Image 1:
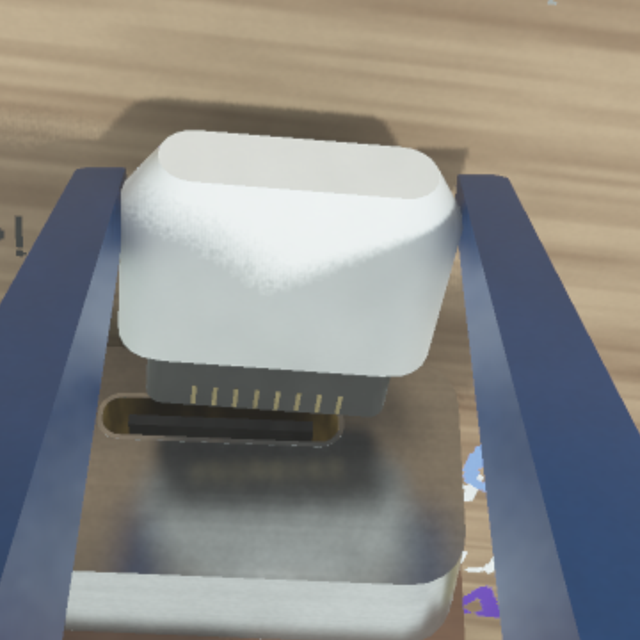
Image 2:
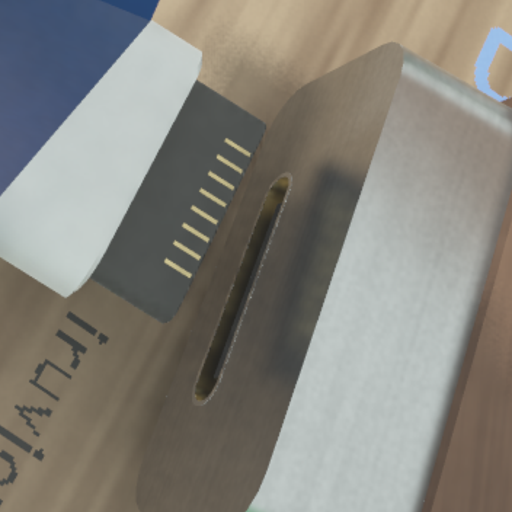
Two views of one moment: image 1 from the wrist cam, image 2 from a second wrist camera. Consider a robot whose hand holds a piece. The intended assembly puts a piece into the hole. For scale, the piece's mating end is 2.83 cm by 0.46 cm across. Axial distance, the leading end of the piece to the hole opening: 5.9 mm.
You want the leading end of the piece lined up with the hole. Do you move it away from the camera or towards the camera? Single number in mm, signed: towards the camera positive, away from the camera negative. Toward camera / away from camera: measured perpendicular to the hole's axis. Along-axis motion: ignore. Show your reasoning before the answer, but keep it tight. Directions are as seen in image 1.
Image 1: leading end at [265, 394], hole at [220, 419]
Image 2: leading end at [216, 220], hole at [243, 284]
Let g be the gap along the axis, d the offset away from image 1's camera, and s the offset to the right in image 1
s ≈ 5.5 mm
In image 1 it looks 2.6 mm out along the axis: 0.52 g + 0.85 d - 0.03 s = 2.6
In image 2 it looks 6.1 mm out along the axis: 0.93 g + 0.34 d + 0.14 s = 6.1
Solving: g = 5.9 mm, d = -0.3 mm
Final answer: -0.3
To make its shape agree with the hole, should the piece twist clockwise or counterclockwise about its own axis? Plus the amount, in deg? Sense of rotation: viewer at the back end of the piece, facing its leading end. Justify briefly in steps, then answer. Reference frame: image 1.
Across its leading end, its midline runs from [147, 386] to [381, 402]
Matched to the hole, that would run from [147, 384] to [381, 405]
So it's rolled about 1° counterclockwise
Final answer: 1 degree clockwise
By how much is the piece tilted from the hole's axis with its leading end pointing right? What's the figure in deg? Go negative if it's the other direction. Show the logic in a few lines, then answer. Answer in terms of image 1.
Leading end at [265, 394]
30 mm back along its center line: [290, 224]
If it were straight, that would be at [265, 234]
The difference has a component of 26.2 px right
At about 9.7 px/mm, that's 26.2 / 9.7 = 2.7 mm
Its back end leans asin(2.7 / 30) = 5° that way, so its leading end points left
Final answer: -5
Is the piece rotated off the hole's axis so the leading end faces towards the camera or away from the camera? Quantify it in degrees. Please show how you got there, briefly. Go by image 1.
If it were straight, the piece would be seen about 33° from end-on
It's seen about 36° from end-on
Its back end leans 36 - 33 = 3° away from the camera, so its leading end points towards the camera
Final answer: 3 degrees towards
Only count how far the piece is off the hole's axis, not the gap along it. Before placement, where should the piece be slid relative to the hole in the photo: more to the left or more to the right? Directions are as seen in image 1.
It should be slid more to the left.
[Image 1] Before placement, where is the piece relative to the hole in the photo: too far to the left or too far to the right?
It's too far to the right.
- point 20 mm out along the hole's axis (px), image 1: [216, 323]
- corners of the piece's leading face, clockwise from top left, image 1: [149, 370], [381, 387], [382, 419], [145, 402]
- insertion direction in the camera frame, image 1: [-0.01, 0.68, 0.74]
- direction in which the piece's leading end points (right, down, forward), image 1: [-0.10, 0.71, 0.70]
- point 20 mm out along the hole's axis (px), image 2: [96, 205]
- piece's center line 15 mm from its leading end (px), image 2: [110, 153]
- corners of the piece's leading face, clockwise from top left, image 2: [254, 131], [271, 120], [174, 321], [159, 325]
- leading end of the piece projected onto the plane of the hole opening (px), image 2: [258, 243]
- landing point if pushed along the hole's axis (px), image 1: [265, 420]
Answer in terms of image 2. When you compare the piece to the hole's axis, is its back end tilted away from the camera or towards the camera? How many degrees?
5 degrees away
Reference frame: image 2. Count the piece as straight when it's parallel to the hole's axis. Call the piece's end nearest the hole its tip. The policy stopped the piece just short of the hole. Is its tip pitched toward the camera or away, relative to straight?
Its tip is pitched toward the camera.
